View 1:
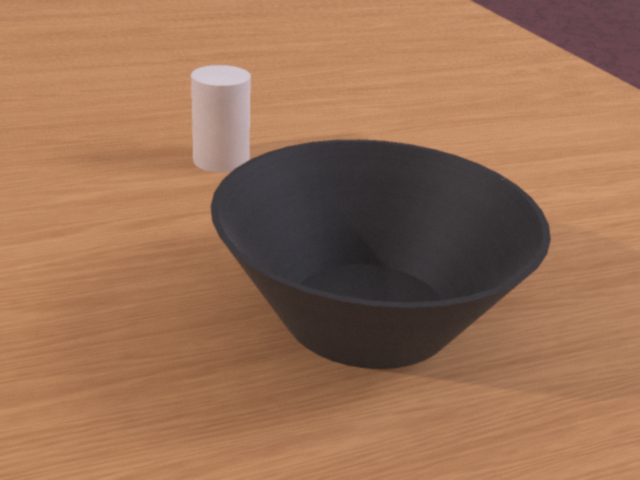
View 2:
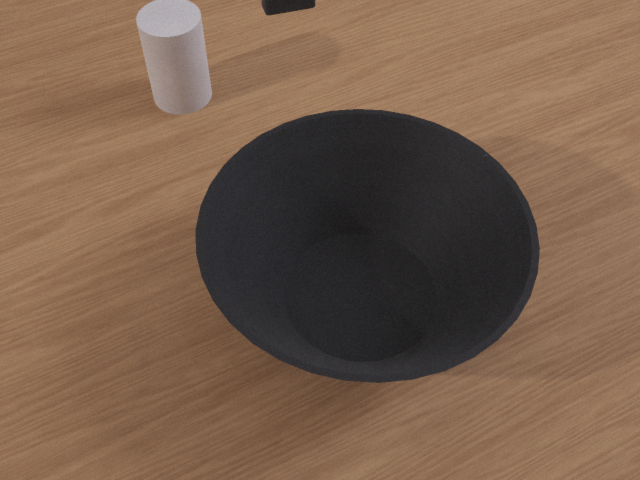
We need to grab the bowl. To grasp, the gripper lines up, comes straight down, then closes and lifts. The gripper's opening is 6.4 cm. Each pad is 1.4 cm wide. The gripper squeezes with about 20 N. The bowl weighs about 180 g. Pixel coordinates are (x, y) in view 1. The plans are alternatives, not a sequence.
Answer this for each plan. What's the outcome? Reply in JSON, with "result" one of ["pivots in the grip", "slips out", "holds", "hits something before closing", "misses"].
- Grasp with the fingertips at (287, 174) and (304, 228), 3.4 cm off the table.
{"result": "pivots in the grip"}
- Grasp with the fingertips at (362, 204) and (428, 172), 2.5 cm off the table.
{"result": "hits something before closing"}
